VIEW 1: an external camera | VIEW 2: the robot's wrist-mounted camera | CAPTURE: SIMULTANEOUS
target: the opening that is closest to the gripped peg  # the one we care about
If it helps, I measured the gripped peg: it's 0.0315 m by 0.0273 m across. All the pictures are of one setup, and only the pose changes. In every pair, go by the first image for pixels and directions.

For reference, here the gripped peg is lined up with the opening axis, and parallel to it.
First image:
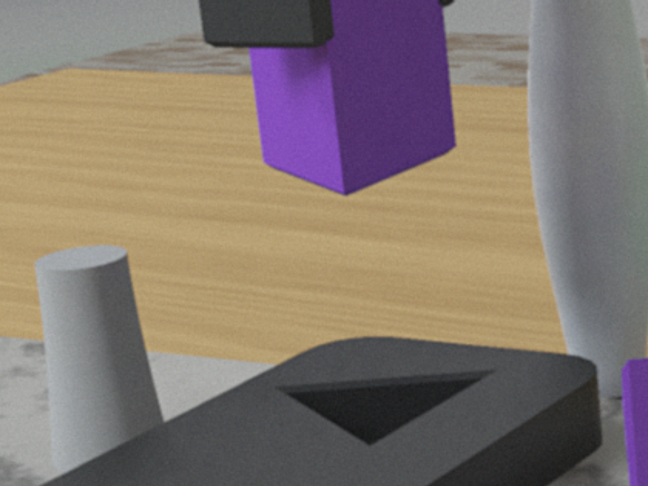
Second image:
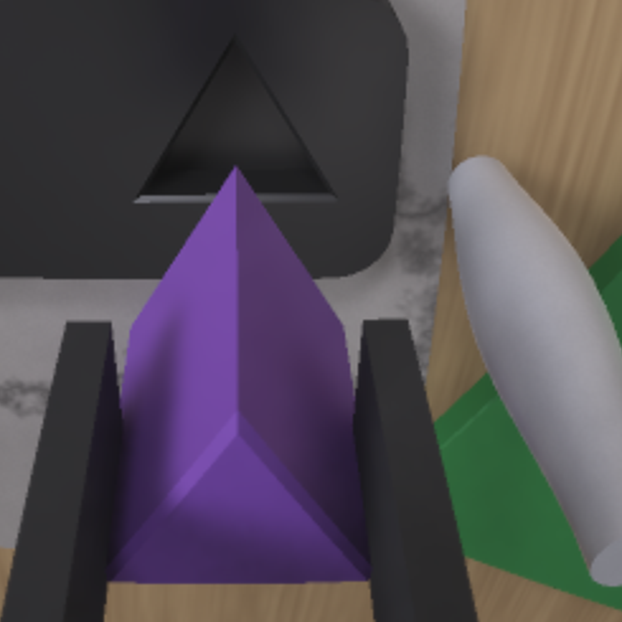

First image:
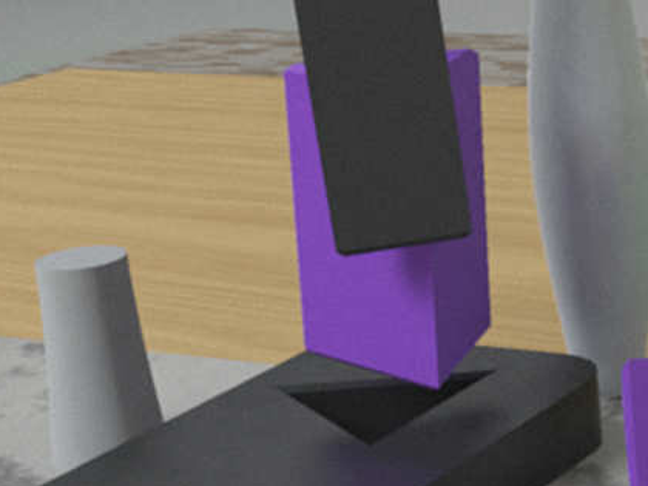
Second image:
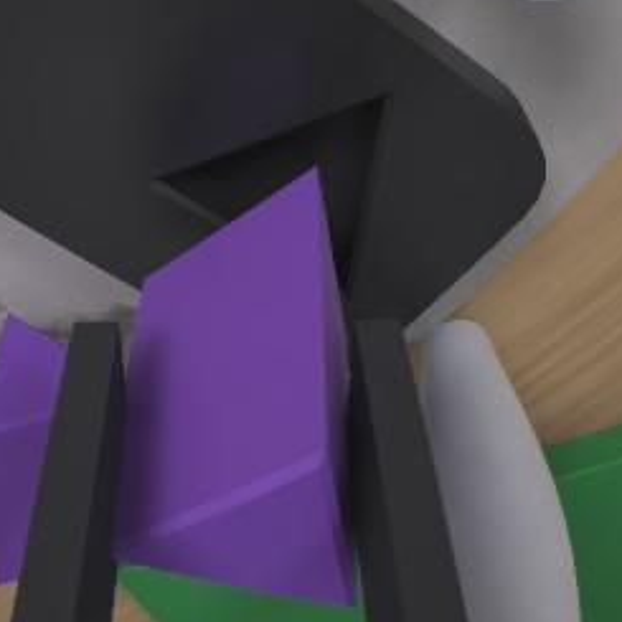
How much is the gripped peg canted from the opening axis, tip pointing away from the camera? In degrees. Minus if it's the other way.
1
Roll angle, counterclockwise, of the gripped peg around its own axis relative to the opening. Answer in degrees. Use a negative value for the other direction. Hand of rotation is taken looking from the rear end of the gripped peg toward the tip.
17
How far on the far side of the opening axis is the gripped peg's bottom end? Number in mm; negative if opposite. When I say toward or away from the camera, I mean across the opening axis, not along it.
-3.9
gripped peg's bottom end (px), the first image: [411, 359]
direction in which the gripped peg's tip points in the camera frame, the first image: [0.05, 0.95, 0.32]
